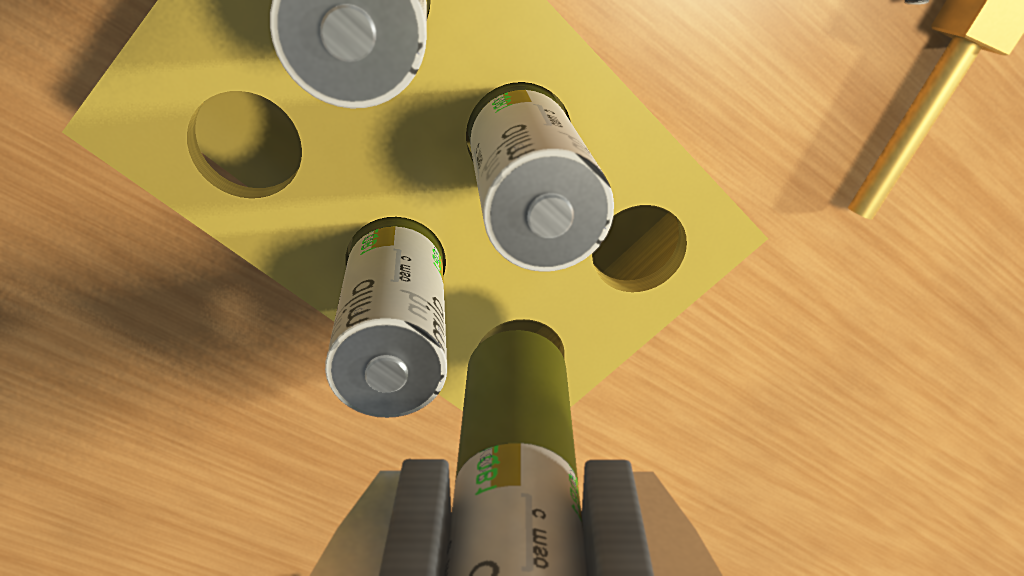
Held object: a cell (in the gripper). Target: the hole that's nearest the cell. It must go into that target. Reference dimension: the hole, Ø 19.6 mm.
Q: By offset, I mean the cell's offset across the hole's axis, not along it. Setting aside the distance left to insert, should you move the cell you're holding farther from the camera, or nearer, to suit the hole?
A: Farther
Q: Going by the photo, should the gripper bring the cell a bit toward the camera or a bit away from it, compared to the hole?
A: A bit away from the camera, 10.7 mm.
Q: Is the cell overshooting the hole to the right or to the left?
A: left
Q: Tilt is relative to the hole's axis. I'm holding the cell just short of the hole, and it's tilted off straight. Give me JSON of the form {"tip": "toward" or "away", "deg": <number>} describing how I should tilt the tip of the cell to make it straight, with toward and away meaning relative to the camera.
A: {"tip": "toward", "deg": 2}
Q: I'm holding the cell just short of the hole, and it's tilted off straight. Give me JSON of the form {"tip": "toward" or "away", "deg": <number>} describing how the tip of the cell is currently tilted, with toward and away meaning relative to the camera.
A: {"tip": "away", "deg": 2}
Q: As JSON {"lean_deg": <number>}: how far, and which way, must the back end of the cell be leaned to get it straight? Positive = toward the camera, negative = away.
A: {"lean_deg": -2}
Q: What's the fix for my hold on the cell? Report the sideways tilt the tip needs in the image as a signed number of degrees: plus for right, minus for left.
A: -6°
